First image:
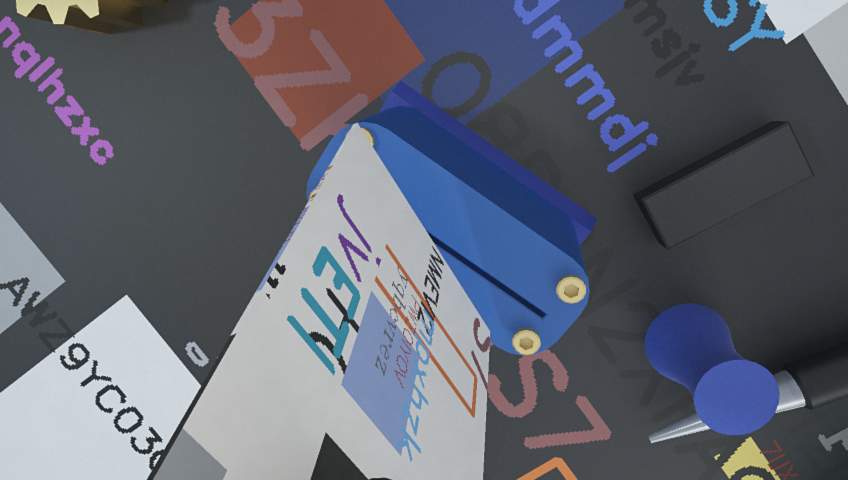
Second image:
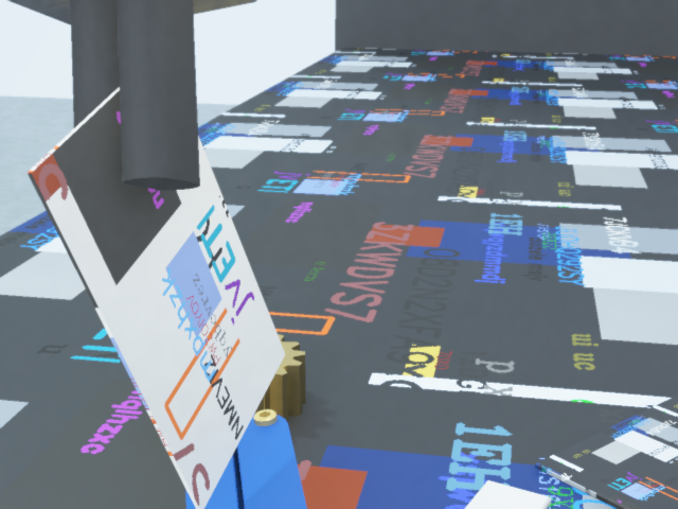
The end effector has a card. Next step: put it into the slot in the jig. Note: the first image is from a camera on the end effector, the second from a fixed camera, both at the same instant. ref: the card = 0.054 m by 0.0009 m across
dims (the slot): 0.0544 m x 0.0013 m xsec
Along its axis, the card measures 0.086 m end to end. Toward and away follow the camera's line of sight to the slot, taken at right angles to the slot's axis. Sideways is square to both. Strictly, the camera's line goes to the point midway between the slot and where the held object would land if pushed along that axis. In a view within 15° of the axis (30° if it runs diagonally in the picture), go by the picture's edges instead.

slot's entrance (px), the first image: (443, 246)
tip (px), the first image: (428, 237)
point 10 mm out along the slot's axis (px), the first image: (436, 262)
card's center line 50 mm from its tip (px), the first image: (382, 446)
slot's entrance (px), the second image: (238, 479)
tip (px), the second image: (245, 427)
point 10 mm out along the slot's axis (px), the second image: (232, 442)
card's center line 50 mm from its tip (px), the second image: (169, 254)
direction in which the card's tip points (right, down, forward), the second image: [0.28, 0.82, 0.49]
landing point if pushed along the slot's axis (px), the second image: (252, 467)
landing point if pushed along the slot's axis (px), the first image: (436, 222)

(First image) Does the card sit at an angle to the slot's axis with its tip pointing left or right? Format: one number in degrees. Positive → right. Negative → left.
-8

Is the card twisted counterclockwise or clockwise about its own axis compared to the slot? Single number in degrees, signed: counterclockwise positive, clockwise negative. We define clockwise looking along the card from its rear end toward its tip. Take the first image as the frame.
-29

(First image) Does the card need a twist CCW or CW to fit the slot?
It needs a 29° twist CCW.

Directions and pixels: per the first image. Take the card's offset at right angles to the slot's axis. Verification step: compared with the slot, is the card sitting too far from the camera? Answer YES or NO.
NO

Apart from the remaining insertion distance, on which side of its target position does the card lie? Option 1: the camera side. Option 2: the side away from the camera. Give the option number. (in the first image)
1

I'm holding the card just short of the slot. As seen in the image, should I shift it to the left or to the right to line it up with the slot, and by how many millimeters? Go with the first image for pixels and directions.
To the right, 4 mm

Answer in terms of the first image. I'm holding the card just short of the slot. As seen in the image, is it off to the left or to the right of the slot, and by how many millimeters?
To the left, 4 mm

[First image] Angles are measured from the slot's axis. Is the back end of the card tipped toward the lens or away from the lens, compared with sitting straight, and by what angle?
Away from the lens, 13°
